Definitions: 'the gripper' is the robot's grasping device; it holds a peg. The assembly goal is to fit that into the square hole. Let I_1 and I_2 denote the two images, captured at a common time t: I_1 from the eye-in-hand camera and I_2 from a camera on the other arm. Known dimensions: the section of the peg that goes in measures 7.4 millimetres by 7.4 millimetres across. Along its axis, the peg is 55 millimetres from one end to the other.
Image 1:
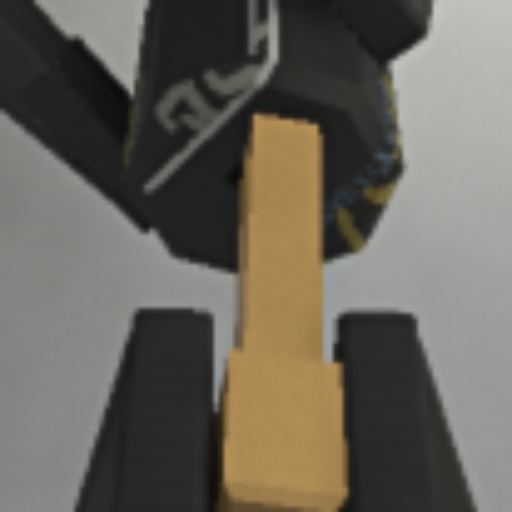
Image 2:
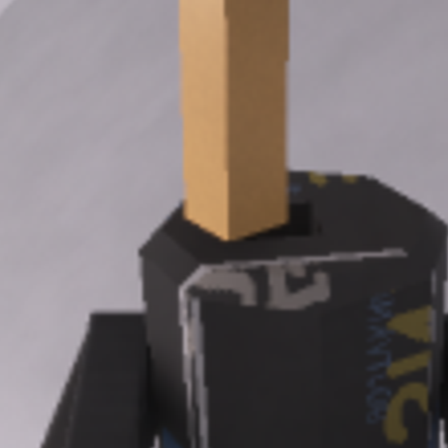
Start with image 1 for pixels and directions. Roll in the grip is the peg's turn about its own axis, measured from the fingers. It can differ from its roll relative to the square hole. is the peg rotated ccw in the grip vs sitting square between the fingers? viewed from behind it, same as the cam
no
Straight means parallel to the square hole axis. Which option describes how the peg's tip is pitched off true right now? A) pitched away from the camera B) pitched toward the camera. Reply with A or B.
B
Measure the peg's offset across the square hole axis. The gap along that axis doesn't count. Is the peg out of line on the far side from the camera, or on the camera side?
On the camera side, 5.6 mm.
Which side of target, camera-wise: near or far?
Near.
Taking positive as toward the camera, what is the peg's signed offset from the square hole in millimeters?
+5.6 mm
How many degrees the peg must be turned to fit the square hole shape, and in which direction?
31.7° clockwise
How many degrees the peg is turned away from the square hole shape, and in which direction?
31.7° counterclockwise
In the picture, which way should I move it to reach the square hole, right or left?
left
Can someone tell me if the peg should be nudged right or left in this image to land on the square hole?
It should be nudged left.
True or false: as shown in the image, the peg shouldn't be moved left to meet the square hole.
False
